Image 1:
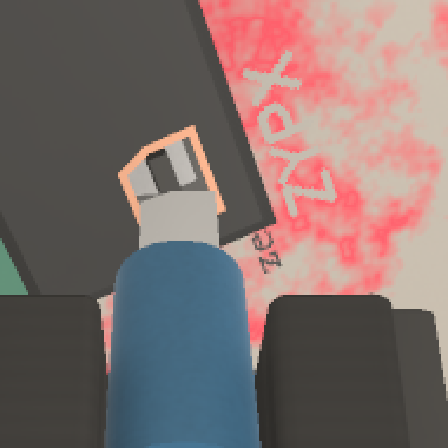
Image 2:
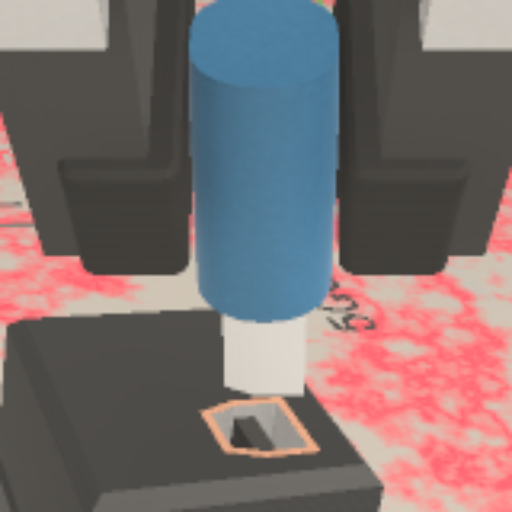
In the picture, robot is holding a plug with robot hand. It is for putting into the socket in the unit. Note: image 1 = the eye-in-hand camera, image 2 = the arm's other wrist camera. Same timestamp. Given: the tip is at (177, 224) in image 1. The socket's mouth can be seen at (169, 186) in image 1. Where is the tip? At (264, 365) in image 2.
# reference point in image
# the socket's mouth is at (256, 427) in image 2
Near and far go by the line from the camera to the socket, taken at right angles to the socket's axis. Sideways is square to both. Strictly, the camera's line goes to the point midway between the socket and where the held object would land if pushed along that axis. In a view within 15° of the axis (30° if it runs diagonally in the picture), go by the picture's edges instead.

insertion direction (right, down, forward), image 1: [-0.10, -0.42, 0.90]
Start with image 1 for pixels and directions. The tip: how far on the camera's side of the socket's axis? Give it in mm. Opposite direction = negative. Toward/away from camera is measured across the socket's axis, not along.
-1
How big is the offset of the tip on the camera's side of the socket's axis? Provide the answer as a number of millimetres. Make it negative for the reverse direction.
-1
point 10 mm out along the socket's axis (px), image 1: (184, 211)
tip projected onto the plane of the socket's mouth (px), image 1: (166, 203)
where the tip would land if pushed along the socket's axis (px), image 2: (253, 437)
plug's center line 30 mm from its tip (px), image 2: (264, 102)
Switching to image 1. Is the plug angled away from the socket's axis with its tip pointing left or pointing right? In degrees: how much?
right, 14.9°
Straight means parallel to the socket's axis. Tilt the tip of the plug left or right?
Left
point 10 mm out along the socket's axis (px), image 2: (271, 337)
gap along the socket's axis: 8 mm
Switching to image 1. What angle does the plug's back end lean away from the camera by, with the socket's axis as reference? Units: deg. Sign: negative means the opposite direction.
12.1
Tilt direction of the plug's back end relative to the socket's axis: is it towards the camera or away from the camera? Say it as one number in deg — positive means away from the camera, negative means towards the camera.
12.1
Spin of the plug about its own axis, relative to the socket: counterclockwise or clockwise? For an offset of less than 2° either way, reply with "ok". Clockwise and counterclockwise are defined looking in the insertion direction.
clockwise
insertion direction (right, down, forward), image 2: [-0.14, 0.92, 0.37]
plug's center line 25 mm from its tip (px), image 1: (180, 399)
